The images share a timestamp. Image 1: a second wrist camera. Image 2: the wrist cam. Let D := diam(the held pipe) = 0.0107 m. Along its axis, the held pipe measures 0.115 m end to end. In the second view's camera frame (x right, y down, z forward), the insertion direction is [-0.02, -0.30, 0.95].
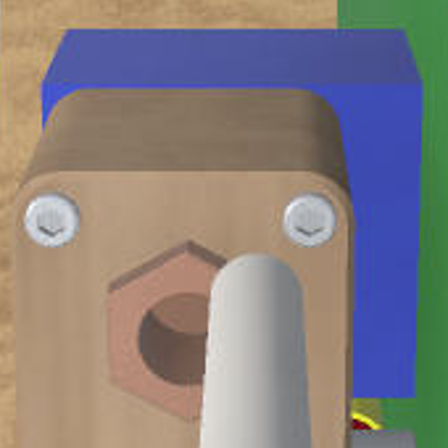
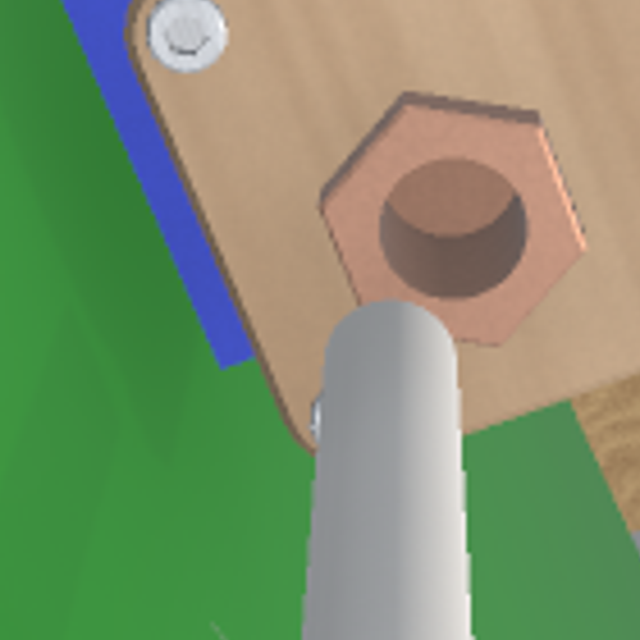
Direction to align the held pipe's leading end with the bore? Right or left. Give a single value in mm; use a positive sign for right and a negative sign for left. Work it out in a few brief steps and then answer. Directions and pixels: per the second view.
Tip at (390, 362), bore at (453, 229)
Gap along the axis ≈ 4.7 mm
Pushed straight in, it lands at (390, 342)
Its miss has a component of 65.1 px left
Scale that way ≈ 12.31 px/mm
Offset = 65.1 / 12.31 = 5.3 mm
=> +5.3
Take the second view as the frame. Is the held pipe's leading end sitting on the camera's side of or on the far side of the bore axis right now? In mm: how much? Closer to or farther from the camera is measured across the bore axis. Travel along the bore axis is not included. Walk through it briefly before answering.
The second view: tip at (390, 362), bore at (453, 229)
The first view: tip at (256, 297), bore at (188, 339)
Let g be the gap along the axis, d the offset away from the second view's camera, and s the offset to the right in the second view
s ≈ -5.3 mm
In the second view it looks 10.3 mm out along the axis: 0.31 g + 0.95 d + 0.04 s = 10.3
In the first view it looks -5.7 mm out along the axis: 0.38 g - 0.9 d - 0.22 s = -5.7
Solving: g = 4.6 mm, d = 9.6 mm
=> 9.6 mm to the far side
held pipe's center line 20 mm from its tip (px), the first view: (256, 364)
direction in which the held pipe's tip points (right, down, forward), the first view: [-0.02, -0.30, 0.95]
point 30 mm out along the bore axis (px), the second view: (461, 361)
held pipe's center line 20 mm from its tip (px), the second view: (389, 460)
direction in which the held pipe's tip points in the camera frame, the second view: [-0.02, -0.30, 0.95]
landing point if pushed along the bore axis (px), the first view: (256, 282)
